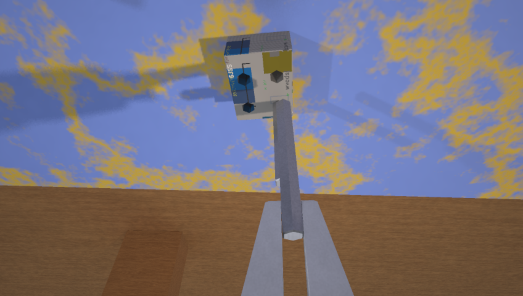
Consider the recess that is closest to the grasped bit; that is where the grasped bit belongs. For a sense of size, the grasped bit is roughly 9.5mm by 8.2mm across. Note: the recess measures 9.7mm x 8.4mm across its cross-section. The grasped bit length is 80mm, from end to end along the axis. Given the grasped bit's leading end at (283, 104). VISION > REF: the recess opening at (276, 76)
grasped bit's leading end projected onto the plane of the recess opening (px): (281, 80)
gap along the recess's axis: 26.6 mm

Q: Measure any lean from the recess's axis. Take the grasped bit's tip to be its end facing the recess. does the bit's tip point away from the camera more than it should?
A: no
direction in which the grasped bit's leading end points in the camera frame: [0.01, -0.75, 0.67]

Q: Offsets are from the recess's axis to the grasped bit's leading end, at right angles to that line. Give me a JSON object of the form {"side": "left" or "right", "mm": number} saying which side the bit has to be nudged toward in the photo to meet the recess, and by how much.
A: {"side": "left", "mm": 2.6}

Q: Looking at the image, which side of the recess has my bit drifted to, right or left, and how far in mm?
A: Right, 2.6 mm
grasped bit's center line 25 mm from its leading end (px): (285, 134)

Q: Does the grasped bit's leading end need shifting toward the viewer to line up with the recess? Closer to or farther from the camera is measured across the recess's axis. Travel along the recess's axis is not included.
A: yes

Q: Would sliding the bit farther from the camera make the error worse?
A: Yes
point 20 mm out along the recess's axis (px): (277, 94)
